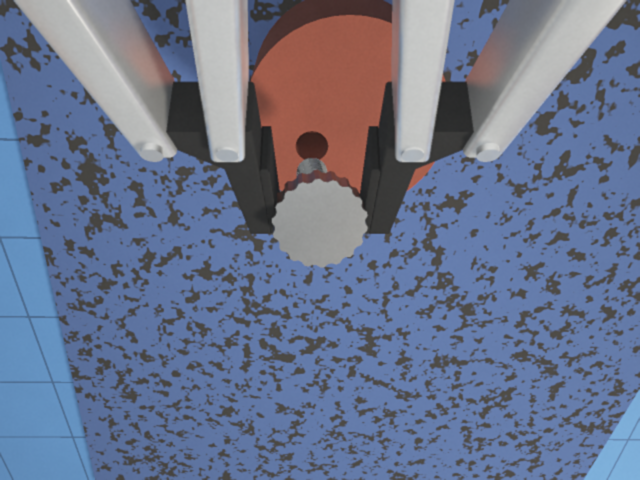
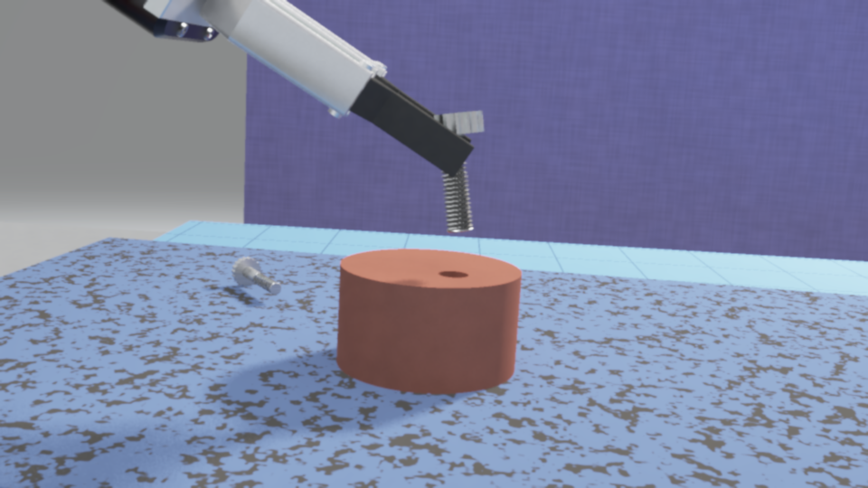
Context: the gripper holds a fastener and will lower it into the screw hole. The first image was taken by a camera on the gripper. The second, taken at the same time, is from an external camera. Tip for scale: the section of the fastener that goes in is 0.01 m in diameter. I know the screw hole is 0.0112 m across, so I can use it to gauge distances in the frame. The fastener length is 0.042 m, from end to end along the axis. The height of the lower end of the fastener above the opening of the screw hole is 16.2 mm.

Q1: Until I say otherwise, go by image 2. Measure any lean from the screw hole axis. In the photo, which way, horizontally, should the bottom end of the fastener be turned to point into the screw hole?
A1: Left
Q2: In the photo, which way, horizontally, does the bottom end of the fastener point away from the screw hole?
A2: Right
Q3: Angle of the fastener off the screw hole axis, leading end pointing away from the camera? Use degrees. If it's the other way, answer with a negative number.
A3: -3
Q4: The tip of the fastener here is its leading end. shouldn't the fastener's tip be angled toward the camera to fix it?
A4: no
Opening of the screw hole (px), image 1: (311, 146)
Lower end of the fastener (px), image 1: (311, 172)
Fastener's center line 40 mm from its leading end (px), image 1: (319, 221)
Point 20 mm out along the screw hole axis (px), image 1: (311, 173)
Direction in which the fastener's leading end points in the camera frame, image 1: [-0.06, -0.42, 0.90]
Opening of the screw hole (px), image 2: (453, 274)
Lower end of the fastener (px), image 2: (460, 230)
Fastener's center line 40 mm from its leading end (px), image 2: (449, 119)
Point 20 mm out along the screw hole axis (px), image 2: (456, 220)
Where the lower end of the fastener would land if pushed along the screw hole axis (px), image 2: (457, 274)
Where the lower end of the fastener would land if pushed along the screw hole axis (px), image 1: (311, 150)
